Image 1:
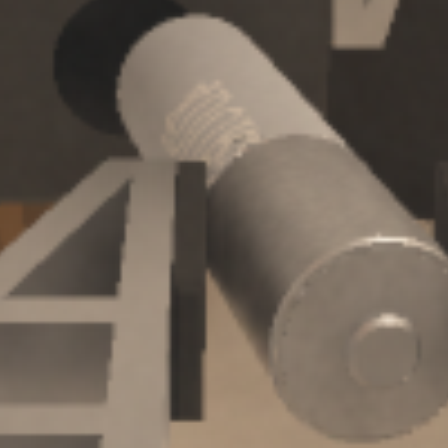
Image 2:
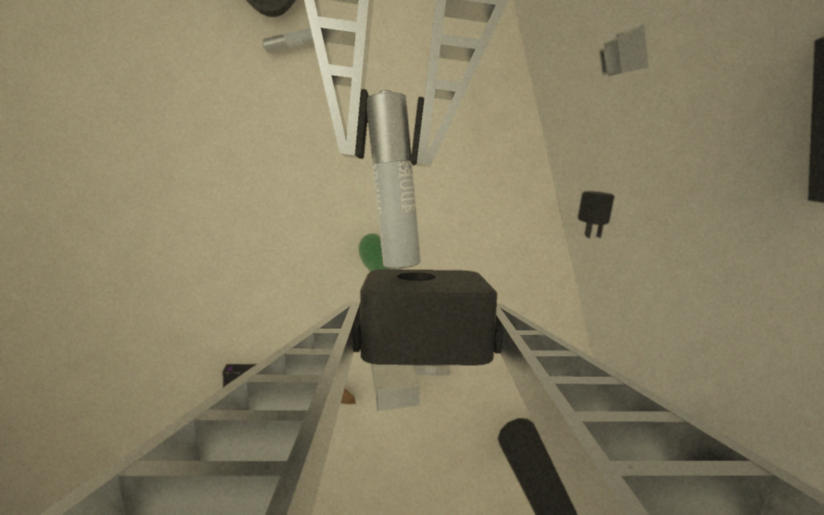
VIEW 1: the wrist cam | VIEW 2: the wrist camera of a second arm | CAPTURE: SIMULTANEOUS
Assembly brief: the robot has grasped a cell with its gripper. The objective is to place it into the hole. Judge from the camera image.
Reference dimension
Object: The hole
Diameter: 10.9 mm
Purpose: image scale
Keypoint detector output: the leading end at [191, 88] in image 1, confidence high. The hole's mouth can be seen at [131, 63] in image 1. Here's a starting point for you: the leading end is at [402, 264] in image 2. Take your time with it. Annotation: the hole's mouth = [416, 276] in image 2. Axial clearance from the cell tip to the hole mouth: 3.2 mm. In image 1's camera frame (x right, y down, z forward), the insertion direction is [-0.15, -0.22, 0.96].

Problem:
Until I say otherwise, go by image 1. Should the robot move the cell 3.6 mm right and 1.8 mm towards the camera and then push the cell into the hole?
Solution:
No. That move goes the wrong way. Tilt the cell's back end 6° left, pivoting on its leading end. Move the cell 3.6 mm left and 1.8 mm towards the camera. Then push it straight in.
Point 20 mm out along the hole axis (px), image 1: [151, 160]
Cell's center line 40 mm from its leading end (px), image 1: [354, 311]
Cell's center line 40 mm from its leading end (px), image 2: [387, 113]
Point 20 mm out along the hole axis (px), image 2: [418, 203]
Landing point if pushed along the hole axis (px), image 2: [402, 275]
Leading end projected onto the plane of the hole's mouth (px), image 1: [187, 74]
